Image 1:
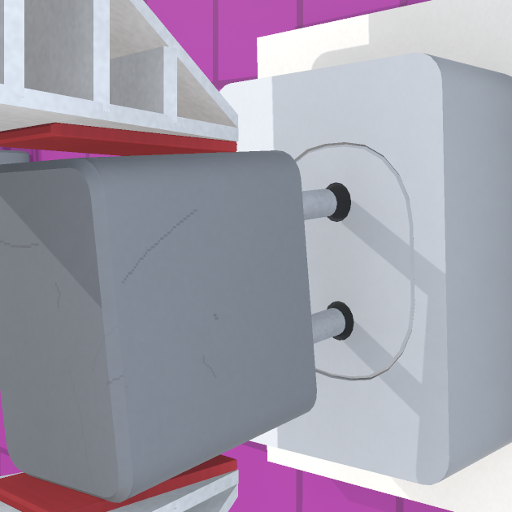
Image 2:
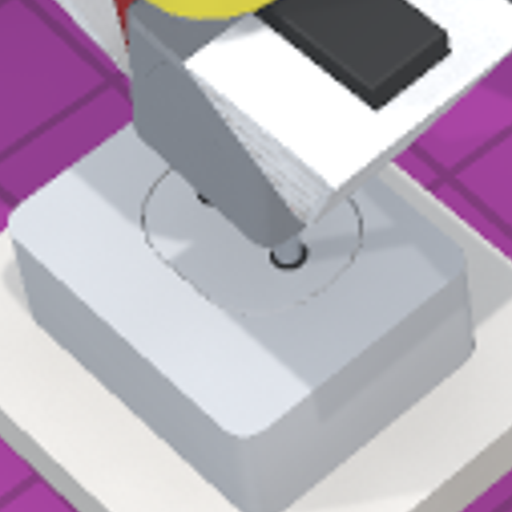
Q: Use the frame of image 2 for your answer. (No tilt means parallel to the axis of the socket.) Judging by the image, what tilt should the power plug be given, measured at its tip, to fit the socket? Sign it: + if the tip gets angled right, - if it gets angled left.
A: 5°
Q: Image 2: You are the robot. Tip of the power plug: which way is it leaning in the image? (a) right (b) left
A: b
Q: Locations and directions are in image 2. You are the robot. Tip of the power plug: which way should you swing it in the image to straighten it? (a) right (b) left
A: a
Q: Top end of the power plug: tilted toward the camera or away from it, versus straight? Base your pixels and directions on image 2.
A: Toward
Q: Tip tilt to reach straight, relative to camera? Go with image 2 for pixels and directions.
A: 2° toward the camera.
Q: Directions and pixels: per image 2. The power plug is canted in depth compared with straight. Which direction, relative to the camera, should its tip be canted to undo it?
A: Toward the camera
